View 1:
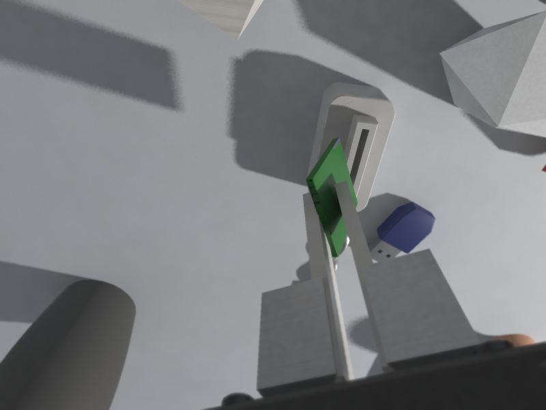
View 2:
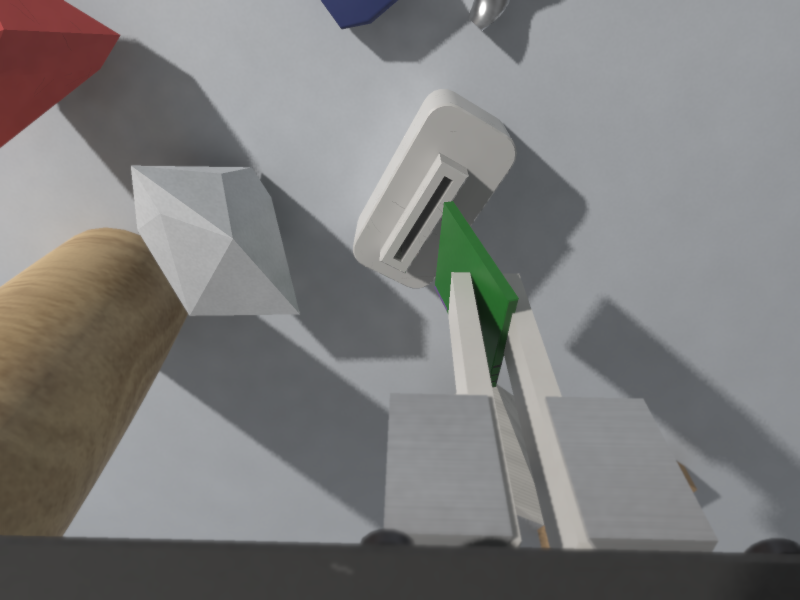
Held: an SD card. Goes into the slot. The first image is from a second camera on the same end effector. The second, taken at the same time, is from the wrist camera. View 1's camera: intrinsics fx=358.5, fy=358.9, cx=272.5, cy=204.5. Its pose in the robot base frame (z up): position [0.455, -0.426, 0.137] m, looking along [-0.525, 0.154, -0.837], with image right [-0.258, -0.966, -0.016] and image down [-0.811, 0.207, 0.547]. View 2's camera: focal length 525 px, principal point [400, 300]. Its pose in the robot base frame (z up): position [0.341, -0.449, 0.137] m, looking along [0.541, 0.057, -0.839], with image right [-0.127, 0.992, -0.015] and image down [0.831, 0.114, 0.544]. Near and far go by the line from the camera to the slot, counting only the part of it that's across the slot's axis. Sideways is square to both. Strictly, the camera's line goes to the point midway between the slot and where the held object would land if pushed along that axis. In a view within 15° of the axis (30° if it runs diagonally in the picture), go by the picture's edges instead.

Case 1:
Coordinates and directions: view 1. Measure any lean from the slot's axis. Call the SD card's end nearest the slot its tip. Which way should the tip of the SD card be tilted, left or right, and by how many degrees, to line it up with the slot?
Left, 17 degrees

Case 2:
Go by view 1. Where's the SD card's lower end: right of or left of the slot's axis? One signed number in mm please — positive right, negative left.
-4.6

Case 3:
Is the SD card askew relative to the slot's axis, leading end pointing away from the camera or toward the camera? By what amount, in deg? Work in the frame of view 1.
11° away

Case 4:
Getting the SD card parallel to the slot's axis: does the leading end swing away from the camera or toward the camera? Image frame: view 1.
Toward

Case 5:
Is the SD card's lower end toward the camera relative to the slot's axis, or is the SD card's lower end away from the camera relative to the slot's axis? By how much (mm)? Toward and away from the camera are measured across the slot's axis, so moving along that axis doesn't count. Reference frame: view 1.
2.6 mm toward

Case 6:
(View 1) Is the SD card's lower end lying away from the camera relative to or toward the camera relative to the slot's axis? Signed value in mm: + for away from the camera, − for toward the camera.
-2.6

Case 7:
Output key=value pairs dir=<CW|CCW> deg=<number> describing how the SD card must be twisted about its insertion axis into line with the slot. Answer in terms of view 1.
dir=CW deg=28

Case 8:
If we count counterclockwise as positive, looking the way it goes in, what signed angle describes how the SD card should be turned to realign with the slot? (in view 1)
-28°
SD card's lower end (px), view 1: [345, 171]
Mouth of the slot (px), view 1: [356, 161]
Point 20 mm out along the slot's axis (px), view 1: [368, 190]
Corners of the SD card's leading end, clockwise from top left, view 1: [333, 138], [339, 137], [357, 202], [351, 203]
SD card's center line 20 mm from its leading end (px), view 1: [332, 199]
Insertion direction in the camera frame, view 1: [0.02, -0.55, 0.84]
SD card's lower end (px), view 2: [442, 246]
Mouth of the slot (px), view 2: [421, 221]
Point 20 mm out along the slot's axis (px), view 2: [423, 261]
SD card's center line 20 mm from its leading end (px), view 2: [476, 304]
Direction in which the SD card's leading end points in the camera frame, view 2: [-0.28, -0.66, 0.70]
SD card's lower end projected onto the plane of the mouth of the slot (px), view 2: [441, 230]
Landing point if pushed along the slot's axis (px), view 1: [342, 160]

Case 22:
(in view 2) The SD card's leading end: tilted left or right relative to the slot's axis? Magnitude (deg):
16° left

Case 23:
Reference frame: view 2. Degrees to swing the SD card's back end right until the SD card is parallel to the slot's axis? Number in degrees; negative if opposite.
-16

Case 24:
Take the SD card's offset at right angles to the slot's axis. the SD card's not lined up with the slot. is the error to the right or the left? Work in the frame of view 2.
to the right

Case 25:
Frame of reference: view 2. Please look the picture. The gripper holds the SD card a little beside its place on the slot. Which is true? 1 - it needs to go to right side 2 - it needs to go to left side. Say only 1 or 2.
2
